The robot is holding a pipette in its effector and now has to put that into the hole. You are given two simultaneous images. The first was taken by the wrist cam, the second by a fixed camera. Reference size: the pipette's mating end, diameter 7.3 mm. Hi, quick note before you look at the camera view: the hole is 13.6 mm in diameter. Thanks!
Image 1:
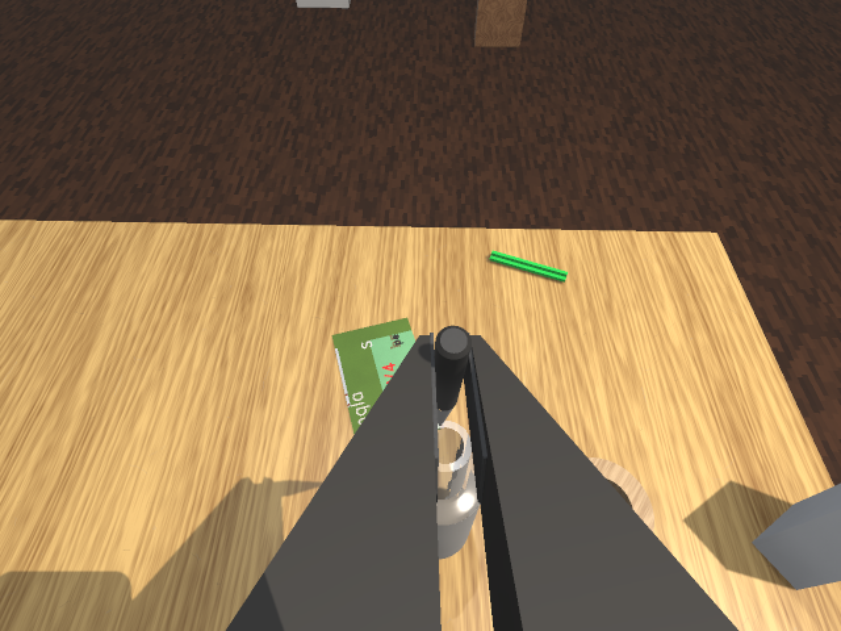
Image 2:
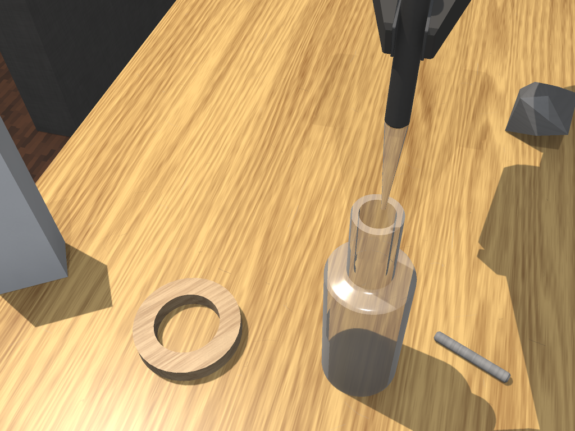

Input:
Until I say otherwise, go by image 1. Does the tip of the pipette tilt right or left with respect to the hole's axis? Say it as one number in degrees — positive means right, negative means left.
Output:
-1
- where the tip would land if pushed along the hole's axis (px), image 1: (439, 433)

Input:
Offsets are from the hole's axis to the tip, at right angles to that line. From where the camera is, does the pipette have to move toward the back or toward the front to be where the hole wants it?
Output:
front
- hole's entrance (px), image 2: (377, 213)
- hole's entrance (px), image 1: (445, 445)
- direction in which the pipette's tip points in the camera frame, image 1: [0.00, 0.42, 0.91]

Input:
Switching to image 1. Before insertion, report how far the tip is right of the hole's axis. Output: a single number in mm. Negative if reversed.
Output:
-2

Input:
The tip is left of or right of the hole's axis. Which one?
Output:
left
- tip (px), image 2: (383, 208)

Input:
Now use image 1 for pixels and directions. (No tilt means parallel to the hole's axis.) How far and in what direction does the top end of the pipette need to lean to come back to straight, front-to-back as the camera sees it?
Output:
11° away from the camera
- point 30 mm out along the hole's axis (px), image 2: (385, 152)
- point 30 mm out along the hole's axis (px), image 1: (449, 409)
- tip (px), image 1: (440, 423)
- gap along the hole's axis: 8 mm
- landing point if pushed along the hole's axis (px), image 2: (381, 224)

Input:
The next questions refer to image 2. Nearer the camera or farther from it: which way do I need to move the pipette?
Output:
Farther from it.

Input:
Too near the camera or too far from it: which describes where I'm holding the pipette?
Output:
Too near the camera.
